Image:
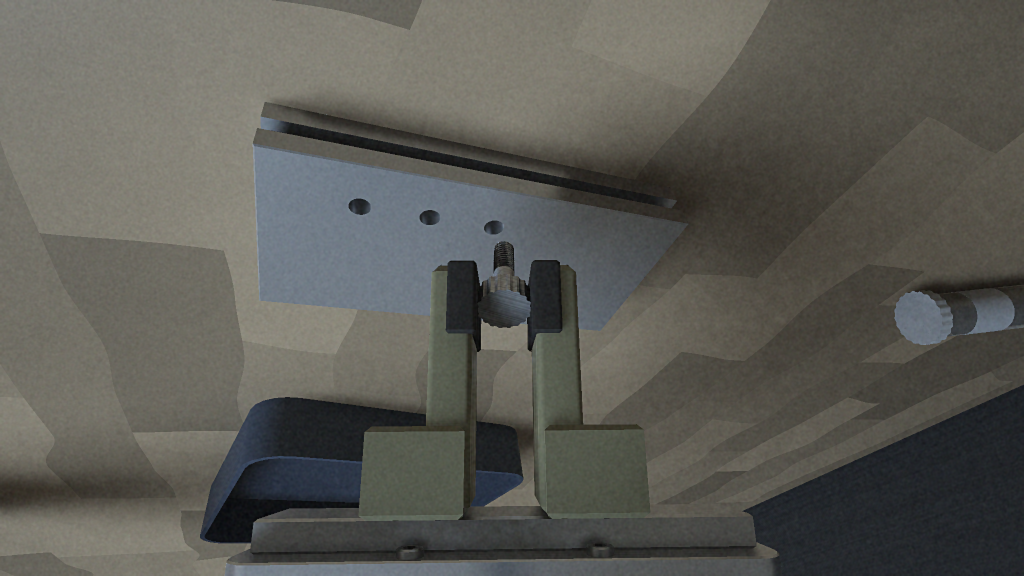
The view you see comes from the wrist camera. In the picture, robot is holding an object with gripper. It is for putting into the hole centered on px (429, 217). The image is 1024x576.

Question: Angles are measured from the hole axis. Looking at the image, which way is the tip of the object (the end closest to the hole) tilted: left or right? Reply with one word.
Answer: right
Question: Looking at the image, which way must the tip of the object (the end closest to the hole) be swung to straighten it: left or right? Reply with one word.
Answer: left
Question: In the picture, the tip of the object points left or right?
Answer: right
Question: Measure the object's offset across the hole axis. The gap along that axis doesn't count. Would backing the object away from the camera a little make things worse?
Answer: No
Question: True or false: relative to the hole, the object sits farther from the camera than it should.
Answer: False
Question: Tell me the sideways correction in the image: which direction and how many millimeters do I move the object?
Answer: Left, 18 mm
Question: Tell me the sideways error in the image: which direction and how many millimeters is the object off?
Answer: Right, 18 mm
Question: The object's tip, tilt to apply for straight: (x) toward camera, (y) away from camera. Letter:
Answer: x
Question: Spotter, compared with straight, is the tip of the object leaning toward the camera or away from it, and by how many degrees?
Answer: Away from the camera, 9°
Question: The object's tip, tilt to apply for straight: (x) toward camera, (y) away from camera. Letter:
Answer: x
